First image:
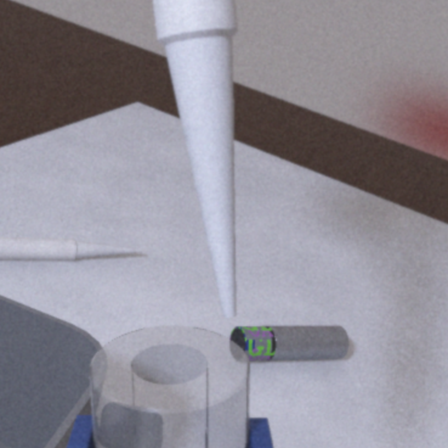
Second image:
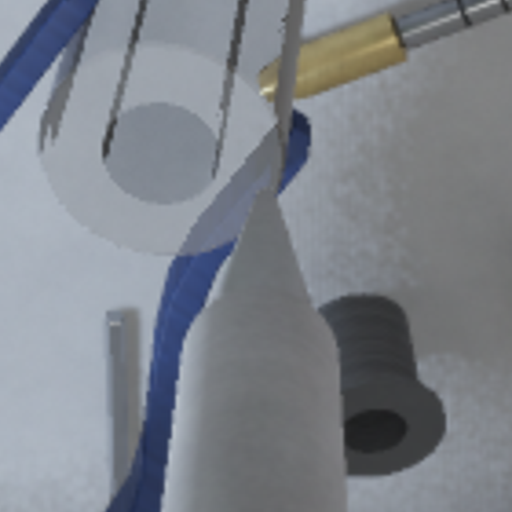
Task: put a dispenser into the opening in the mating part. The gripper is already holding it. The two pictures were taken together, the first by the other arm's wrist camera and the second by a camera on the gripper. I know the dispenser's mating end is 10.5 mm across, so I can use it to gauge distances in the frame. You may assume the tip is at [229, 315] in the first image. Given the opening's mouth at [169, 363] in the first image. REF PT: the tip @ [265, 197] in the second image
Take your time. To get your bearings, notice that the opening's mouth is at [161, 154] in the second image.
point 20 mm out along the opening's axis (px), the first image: [166, 245]
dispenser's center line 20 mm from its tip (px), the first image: [215, 192]
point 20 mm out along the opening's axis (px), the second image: [136, 264]
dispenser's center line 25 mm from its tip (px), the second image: [262, 281]
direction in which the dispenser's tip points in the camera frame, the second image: [0.01, -0.24, 0.97]
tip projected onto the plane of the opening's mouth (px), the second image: [269, 169]
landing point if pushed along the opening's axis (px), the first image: [229, 345]
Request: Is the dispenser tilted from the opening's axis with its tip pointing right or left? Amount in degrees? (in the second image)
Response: 1° left
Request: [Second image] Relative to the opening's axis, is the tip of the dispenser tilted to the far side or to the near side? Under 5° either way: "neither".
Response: far side
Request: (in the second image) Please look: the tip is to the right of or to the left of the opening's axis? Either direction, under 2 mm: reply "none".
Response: right
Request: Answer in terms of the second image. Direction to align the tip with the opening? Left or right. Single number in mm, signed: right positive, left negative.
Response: -11.1
